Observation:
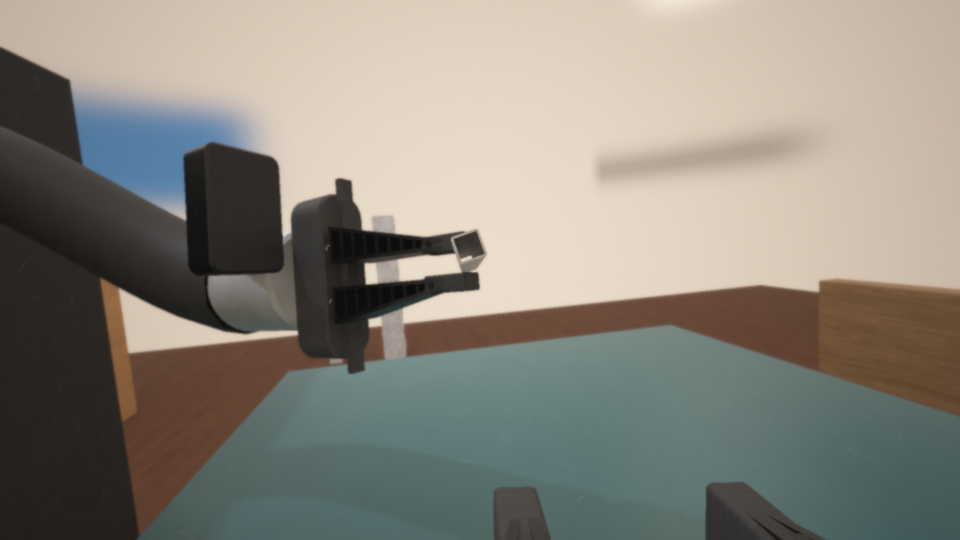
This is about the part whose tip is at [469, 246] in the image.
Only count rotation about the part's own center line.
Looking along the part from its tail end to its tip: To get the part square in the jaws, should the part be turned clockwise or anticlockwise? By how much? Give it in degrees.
anticlockwise, 15°

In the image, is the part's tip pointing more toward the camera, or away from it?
toward

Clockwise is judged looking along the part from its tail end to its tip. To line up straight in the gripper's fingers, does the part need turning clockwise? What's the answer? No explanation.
no
